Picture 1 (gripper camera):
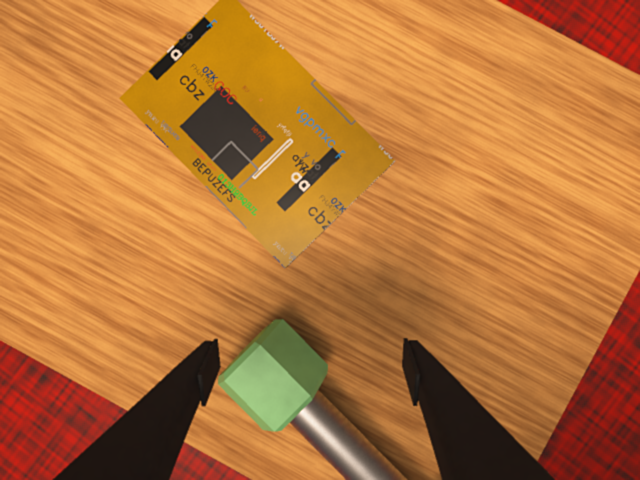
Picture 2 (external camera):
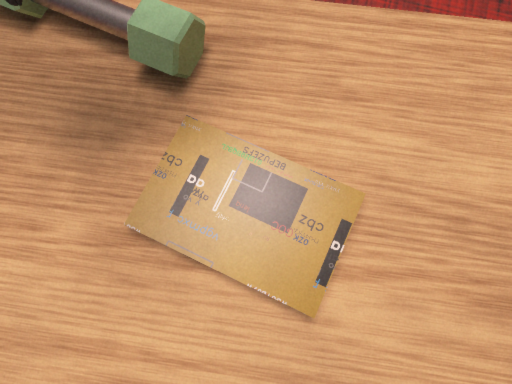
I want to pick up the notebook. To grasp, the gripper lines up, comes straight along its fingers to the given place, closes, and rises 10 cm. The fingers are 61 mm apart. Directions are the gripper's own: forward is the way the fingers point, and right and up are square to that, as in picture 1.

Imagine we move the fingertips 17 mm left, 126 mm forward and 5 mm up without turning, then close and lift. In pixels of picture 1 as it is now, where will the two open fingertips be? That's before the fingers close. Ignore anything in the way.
(240, 226) and (338, 225)

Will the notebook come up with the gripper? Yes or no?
No

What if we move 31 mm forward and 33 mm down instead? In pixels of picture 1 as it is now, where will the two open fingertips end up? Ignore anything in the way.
(243, 374) and (385, 374)

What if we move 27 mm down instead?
(226, 417) and (398, 417)

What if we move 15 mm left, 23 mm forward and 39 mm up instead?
(181, 221) and (353, 220)

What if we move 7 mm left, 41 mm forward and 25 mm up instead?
(220, 242) and (370, 241)

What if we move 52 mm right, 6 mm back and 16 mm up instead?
(379, 318) and (580, 317)

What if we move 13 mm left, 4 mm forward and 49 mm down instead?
(199, 456) and (358, 456)

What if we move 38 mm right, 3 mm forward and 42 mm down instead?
(332, 445) and (497, 445)
